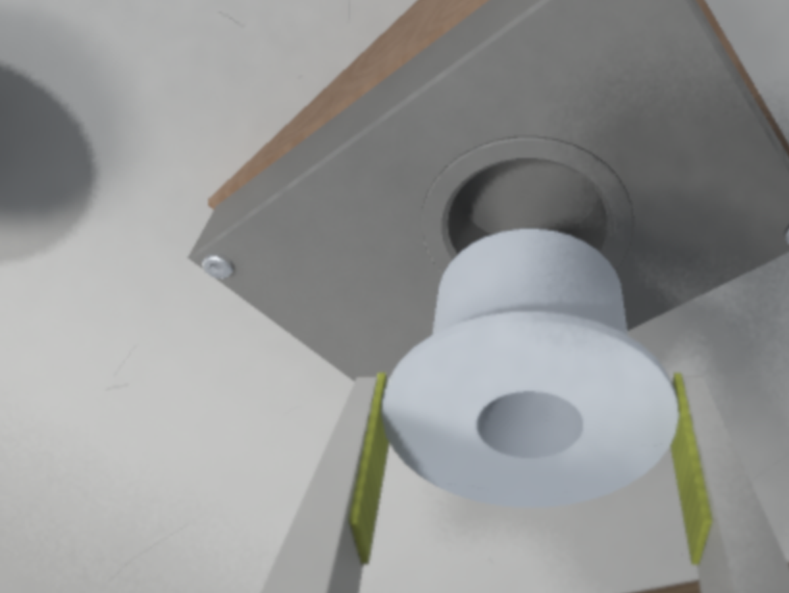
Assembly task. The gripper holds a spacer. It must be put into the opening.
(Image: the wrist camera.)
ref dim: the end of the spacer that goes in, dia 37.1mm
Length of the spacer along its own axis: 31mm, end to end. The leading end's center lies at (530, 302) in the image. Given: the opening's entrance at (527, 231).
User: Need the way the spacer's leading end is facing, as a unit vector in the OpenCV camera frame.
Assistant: [0.01, -0.64, 0.77]
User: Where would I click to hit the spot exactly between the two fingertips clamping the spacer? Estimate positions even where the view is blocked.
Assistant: (529, 395)
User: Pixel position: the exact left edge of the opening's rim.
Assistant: (447, 231)
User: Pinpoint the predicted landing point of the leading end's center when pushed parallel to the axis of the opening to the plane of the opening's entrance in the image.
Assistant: (529, 223)
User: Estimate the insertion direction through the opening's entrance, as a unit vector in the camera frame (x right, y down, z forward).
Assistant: [0.00, -0.64, 0.76]
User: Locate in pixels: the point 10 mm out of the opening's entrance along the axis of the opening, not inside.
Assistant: (527, 259)
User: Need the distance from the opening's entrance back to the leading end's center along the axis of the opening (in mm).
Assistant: 26.5
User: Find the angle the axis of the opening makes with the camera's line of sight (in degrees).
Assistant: 38
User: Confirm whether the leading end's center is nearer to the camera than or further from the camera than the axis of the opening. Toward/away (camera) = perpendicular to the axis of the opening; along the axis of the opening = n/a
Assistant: Nearer
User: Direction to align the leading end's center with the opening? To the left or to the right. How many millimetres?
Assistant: 0.5 mm left
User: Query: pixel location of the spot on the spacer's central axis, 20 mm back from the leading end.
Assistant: (530, 377)
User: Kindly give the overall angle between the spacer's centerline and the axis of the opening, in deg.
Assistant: 0
